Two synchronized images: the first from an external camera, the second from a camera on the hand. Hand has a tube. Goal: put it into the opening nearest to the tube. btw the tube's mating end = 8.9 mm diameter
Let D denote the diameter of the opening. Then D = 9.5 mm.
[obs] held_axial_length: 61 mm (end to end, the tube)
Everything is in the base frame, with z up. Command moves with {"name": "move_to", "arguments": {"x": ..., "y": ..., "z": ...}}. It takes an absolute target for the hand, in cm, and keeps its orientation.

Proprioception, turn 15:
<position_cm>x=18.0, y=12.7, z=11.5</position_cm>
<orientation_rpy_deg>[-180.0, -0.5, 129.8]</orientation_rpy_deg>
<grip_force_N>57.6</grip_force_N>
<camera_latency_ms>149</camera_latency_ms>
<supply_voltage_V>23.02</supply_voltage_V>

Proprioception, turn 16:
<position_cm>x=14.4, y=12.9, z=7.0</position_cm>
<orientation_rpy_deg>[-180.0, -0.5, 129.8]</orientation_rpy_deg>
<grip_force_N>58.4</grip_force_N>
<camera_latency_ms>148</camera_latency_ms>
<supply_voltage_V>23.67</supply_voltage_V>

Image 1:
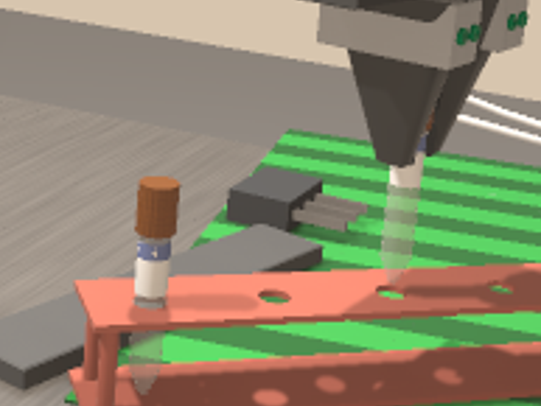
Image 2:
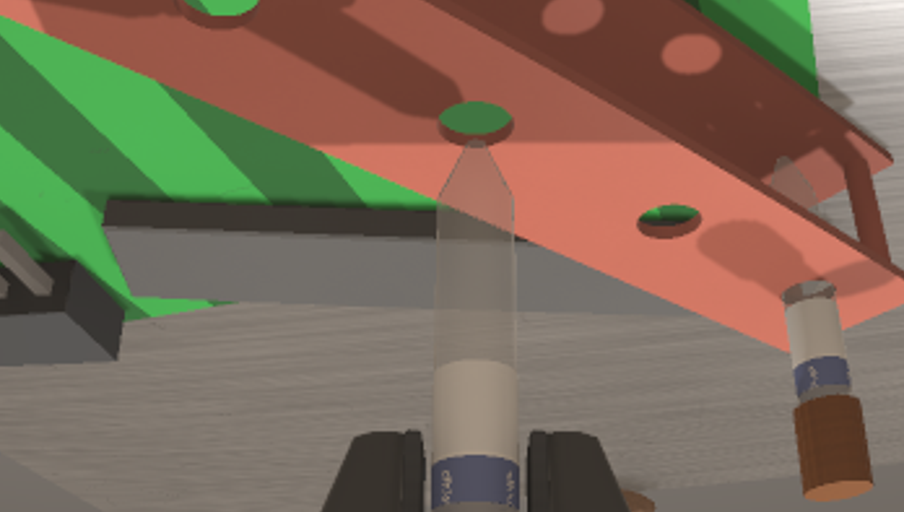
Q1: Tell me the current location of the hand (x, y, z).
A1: x=14.4, y=12.9, z=7.0
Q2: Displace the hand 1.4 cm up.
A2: {"name": "move_to", "arguments": {"x": 14.4, "y": 12.9, "z": 8.4}}
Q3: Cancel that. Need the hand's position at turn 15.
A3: x=18.0, y=12.7, z=11.5
